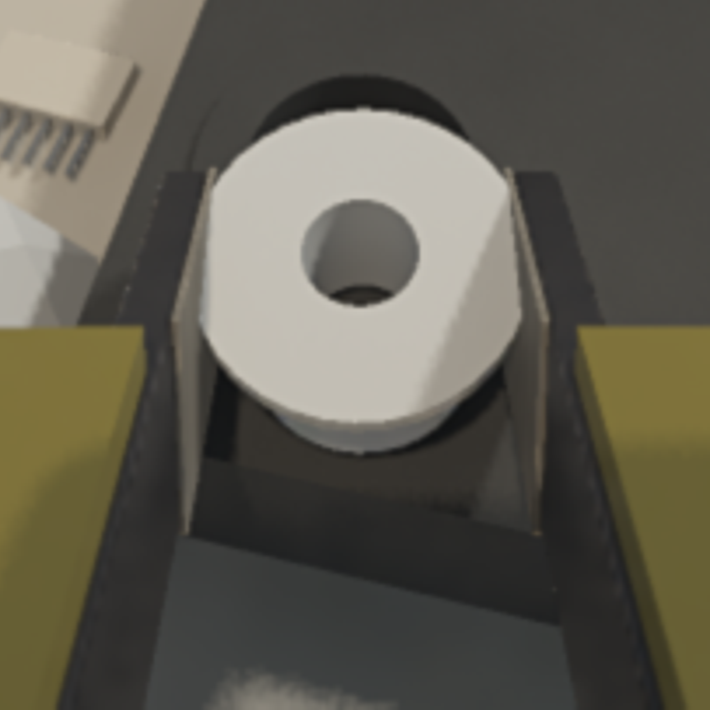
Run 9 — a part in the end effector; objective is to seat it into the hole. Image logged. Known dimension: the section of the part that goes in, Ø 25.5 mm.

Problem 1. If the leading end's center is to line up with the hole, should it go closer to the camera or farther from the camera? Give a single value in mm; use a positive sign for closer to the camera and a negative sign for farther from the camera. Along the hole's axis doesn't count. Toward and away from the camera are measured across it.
-23.1
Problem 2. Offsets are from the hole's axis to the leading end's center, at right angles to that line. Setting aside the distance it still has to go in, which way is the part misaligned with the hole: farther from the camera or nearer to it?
Nearer
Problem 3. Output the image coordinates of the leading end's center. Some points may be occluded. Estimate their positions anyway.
(362, 334)
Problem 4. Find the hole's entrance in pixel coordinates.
(360, 168)
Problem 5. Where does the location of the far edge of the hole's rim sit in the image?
(360, 74)
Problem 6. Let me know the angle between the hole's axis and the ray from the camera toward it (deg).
32.1°
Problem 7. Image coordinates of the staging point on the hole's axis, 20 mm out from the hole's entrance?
(360, 73)
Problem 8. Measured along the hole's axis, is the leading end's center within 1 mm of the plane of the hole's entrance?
no
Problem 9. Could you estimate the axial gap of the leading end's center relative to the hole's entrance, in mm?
3.1 mm
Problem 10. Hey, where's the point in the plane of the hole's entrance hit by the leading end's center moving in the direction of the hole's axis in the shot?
(362, 347)
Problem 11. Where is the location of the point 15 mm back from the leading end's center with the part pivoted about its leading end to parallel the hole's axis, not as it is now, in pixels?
(362, 268)
